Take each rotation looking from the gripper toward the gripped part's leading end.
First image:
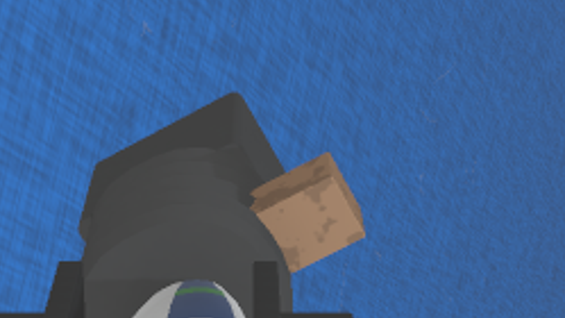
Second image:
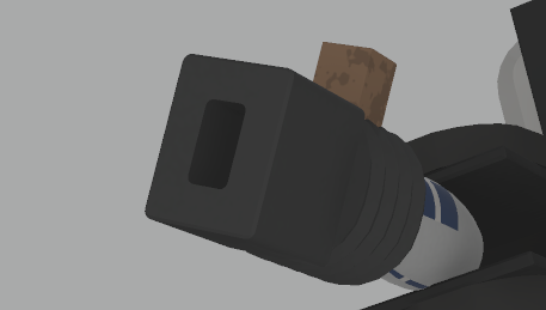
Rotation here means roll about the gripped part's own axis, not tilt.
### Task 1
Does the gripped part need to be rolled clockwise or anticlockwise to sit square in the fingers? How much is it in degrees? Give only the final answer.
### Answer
29 deg clockwise
